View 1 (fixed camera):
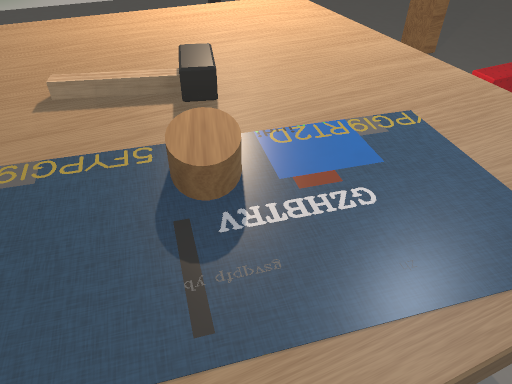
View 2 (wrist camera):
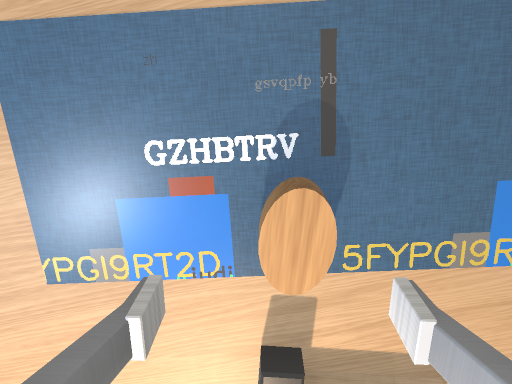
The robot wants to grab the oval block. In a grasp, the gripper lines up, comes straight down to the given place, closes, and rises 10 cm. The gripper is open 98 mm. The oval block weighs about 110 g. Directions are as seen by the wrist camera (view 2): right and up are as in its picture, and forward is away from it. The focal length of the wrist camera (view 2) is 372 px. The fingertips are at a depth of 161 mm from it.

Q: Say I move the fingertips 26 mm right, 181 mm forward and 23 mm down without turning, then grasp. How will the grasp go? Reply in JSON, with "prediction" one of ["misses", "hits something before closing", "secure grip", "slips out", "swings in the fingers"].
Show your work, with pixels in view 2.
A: Open fingertips: [241, 265] and [347, 266]
Their height above the table: 17 mm
Way in: clear.
The fingers overlap it by 18 mm from their tips.
Width at the pads: 58 mm
Once gripped, the pads press on it about 15° from head-on.
Weight: about 110 g
Center of mass: [295, 235], 31 mm horizontally from the middle of where it's gripped
The pads can hold that.
Answer: {"prediction": "secure grip"}

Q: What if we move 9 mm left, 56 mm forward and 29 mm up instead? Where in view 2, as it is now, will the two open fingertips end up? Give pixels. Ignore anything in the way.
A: [172, 219] and [340, 220]

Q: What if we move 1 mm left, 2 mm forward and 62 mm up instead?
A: [162, 151] and [386, 152]
